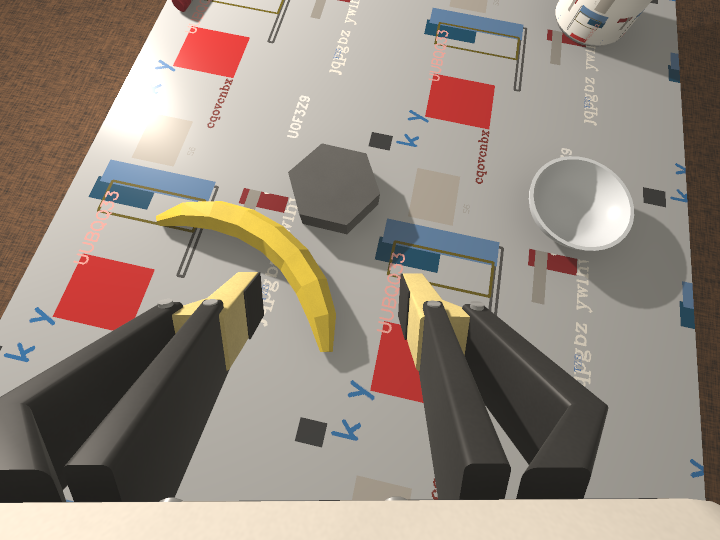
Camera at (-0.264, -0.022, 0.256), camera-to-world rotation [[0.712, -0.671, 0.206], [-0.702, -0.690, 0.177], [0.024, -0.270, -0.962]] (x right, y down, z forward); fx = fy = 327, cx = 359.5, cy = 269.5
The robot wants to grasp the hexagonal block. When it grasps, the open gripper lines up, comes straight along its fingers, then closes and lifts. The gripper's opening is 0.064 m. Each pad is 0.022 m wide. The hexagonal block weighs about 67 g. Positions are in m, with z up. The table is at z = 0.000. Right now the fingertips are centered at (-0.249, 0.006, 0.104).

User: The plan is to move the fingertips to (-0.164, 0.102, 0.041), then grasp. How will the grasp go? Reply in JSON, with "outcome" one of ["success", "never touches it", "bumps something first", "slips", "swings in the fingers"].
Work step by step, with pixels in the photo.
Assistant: Open fingertips: (290, 144) and (374, 145)
Their height above the table: 0.041 m
Way in: clear.
Between the pads: nothing. They close 0.019 m short of it.
Answer: {"outcome": "never touches it"}

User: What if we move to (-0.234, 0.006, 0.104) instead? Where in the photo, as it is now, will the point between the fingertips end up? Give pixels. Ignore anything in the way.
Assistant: (355, 273)

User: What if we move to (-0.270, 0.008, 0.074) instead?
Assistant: (304, 328)

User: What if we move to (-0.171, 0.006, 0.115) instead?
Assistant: (447, 179)

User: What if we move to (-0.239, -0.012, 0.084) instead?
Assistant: (371, 313)
